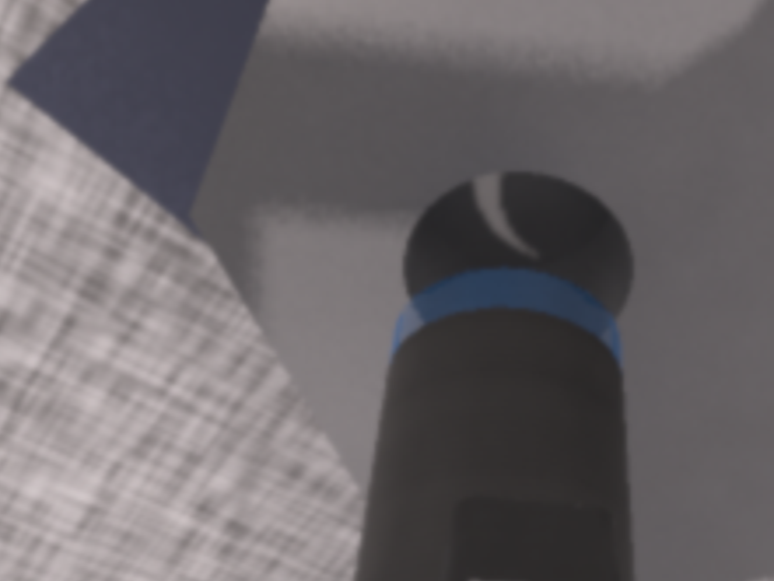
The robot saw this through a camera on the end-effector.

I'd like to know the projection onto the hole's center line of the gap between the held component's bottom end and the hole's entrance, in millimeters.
7.0 mm
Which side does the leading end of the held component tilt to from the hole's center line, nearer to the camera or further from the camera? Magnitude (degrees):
nearer, 11.4°
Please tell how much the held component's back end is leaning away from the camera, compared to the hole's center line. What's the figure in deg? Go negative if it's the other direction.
11.4
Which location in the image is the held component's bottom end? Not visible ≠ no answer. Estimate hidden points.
x=509, y=332
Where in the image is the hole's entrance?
x=519, y=274
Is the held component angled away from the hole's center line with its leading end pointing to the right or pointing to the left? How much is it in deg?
right, 1.6°
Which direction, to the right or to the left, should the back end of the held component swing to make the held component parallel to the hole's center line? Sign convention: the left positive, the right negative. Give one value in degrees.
-1.6
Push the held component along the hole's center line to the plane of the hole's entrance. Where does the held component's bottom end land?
x=509, y=288
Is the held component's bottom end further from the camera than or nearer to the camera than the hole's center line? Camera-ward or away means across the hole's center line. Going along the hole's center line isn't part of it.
further
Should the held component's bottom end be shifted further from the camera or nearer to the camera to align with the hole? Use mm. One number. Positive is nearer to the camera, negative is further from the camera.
1.6
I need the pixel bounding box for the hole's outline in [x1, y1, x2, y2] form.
[403, 171, 633, 363]
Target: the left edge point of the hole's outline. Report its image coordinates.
x=403, y=273
